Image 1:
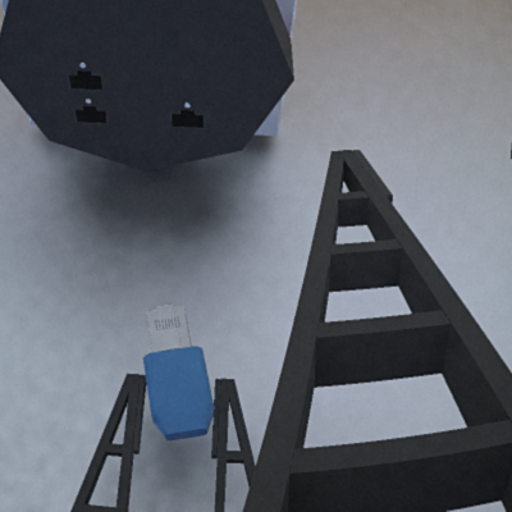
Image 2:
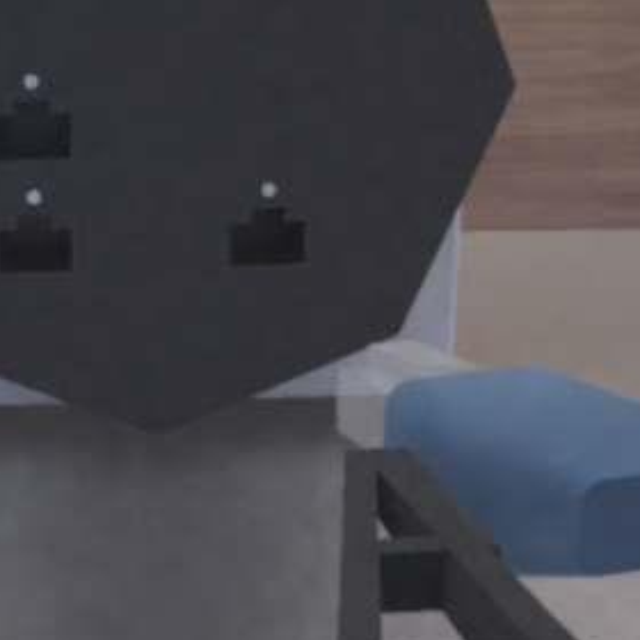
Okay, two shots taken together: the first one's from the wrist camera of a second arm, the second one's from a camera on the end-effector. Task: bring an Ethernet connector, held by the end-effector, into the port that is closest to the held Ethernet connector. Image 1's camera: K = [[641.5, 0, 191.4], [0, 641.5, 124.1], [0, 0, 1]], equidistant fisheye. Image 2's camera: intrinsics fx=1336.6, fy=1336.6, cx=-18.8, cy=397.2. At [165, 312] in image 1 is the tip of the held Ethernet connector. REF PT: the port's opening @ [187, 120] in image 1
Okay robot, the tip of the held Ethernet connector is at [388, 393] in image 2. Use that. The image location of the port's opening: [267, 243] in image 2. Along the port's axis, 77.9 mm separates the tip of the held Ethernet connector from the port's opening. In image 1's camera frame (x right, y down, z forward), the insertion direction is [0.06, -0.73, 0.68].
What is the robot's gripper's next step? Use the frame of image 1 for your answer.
Swing the Ethernet connector's tail end 13° left, pivoting on its tip. Move the Ethernet connector 1 mm right and 4 mm to the near side. Then push it straight in.
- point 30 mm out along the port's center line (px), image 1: [181, 183]
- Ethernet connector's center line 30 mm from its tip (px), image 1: [181, 403]
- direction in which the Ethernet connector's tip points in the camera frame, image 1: [-0.17, -0.72, 0.68]
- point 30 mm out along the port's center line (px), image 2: [307, 277]
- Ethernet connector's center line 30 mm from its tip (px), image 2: [567, 482]
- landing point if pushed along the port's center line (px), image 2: [256, 265]
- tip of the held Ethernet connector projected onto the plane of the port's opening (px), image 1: [183, 126]

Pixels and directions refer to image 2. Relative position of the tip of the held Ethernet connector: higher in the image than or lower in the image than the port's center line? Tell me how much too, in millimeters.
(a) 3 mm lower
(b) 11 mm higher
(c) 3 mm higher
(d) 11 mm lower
a

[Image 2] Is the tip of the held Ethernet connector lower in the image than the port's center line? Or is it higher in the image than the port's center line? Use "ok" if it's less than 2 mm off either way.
lower

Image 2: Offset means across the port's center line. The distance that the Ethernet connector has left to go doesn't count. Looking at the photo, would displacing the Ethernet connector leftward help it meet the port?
No

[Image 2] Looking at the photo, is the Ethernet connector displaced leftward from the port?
Yes
